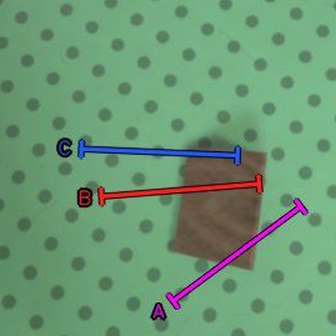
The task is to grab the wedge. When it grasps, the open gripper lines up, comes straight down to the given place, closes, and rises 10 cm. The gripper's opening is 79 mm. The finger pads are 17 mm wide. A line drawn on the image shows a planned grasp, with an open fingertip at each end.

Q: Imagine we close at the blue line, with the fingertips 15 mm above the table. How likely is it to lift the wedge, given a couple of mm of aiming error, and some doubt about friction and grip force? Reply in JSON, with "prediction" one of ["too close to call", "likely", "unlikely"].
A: {"prediction": "unlikely"}
